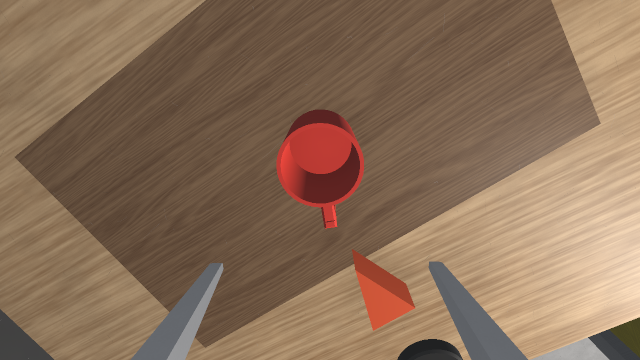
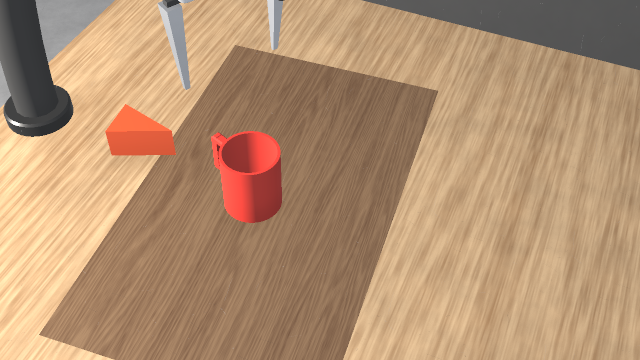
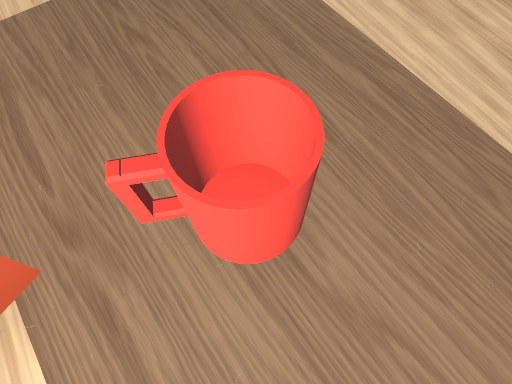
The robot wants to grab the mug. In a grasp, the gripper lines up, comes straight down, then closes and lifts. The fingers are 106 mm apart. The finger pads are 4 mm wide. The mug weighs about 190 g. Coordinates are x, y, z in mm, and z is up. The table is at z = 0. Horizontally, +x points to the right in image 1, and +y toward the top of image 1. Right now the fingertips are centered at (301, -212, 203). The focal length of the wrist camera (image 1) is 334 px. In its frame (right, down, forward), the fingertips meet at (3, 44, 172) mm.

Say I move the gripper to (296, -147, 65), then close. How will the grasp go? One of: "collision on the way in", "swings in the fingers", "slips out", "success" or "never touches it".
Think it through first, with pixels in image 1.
Open fingertips: (256, 107) and (382, 106)
Their height above the table: 65 mm
Way in: clear.
Between the pads: nothing. They close 8 mm to the side of it.
Answer: never touches it

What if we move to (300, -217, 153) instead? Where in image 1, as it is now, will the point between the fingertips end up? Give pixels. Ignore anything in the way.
(323, 230)

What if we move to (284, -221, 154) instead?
(299, 236)
